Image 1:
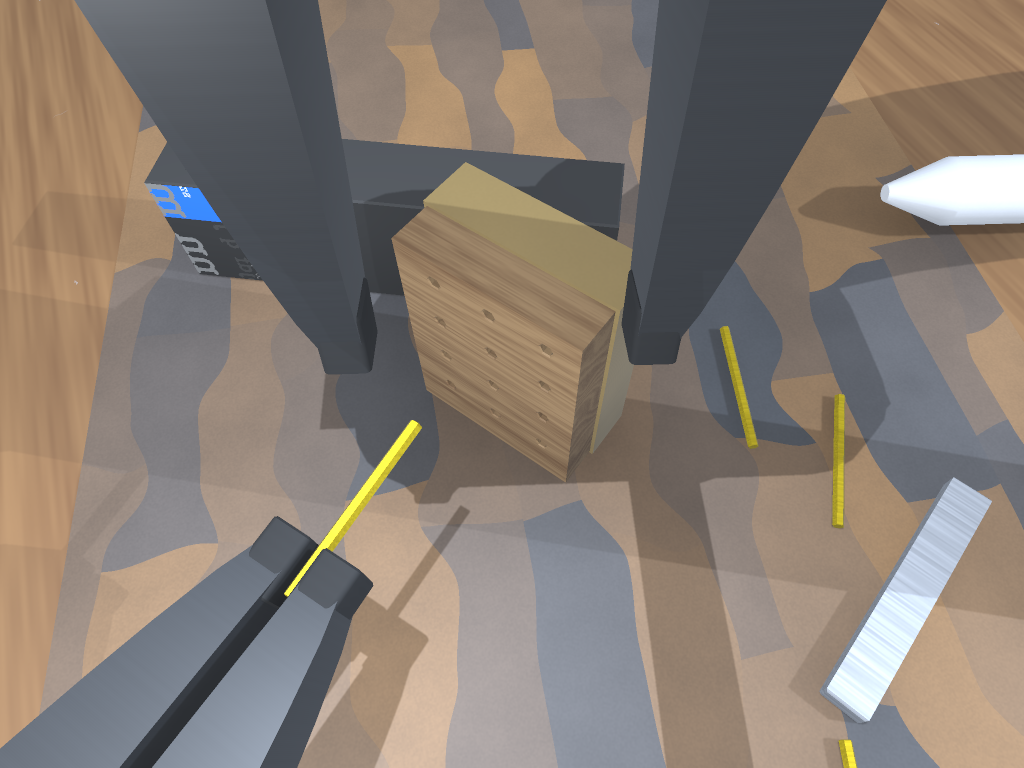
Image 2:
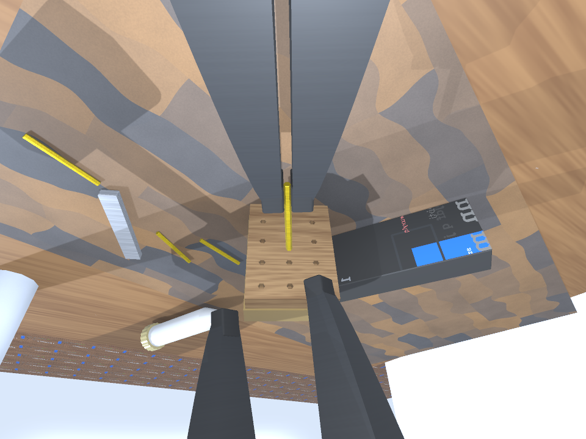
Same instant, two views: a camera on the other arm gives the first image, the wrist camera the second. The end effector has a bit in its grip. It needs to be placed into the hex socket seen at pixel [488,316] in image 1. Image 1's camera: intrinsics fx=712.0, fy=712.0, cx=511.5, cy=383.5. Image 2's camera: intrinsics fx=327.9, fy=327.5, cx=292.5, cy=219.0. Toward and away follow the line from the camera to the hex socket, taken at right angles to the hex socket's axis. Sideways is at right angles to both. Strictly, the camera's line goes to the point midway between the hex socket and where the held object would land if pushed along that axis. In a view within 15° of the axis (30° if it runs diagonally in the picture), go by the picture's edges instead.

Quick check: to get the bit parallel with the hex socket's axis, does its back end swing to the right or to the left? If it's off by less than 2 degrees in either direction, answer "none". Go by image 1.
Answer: left
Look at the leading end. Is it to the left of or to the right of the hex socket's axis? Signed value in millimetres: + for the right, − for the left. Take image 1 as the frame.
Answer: 5
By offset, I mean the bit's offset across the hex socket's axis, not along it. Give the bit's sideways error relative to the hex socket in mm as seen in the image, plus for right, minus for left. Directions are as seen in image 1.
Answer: +5 mm
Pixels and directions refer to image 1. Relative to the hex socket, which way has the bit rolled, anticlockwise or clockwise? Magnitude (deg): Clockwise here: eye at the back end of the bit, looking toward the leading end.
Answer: Can't tell exactly from this view: probably between 11.0 degrees clockwise and 21.0 degrees anticlockwise. A closer look or another angle would help.
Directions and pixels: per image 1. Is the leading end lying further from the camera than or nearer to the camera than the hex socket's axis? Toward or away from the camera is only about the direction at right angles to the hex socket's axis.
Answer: further
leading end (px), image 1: (416, 423)
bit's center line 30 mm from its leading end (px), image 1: (331, 540)
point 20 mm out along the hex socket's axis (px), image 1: (431, 376)
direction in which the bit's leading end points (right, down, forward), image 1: [0.52, -0.77, 0.37]
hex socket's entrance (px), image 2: (290, 285)
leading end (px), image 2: (289, 248)
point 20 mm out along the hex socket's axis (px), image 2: (292, 267)
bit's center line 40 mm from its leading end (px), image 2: (287, 189)
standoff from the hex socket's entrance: 29 mm
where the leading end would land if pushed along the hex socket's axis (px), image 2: (285, 277)
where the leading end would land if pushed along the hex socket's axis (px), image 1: (497, 334)
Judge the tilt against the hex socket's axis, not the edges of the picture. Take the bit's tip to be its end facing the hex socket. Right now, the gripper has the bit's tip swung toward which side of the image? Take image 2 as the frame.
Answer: Right
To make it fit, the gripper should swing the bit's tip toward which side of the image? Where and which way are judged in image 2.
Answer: Left
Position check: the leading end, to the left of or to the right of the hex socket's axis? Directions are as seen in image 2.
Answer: left
